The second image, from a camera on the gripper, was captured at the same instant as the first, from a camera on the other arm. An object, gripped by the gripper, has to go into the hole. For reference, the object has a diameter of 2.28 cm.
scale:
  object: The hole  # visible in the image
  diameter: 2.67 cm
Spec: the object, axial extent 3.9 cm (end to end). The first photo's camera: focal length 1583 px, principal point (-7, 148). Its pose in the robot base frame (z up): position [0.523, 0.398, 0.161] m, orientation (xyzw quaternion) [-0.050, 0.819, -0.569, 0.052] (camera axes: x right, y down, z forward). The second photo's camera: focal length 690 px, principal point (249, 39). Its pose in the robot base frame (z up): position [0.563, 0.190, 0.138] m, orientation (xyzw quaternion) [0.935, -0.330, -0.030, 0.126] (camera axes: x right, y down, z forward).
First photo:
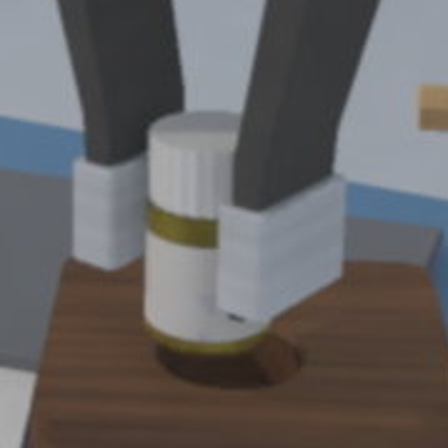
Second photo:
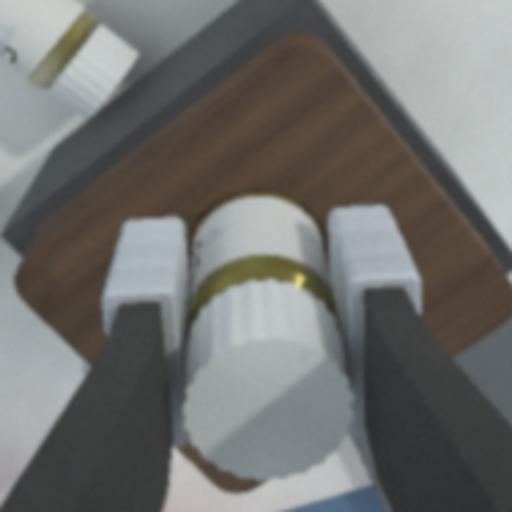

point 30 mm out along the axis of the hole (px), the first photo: (234, 204)
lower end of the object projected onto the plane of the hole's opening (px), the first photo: (207, 366)
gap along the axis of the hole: 6.8 mm
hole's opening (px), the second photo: (256, 256)
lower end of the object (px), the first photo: (207, 332)
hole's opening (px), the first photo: (230, 353)
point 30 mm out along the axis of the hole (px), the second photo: (263, 367)
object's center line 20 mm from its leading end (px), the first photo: (209, 232)
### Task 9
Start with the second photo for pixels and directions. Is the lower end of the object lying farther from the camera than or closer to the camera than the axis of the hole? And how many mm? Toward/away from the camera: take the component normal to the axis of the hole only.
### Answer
7.0 mm closer
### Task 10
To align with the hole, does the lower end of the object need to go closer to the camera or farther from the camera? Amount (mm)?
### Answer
7.0 mm farther
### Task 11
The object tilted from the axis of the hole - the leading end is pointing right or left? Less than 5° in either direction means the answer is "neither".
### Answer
neither
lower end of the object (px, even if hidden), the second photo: (257, 243)
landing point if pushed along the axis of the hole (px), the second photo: (255, 224)
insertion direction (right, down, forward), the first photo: [0.03, 0.94, 0.35]
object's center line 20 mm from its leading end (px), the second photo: (262, 314)
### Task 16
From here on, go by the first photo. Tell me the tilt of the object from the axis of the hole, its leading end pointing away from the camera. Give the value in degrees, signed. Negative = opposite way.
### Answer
0
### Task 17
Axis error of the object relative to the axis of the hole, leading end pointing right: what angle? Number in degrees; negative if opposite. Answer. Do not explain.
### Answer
0
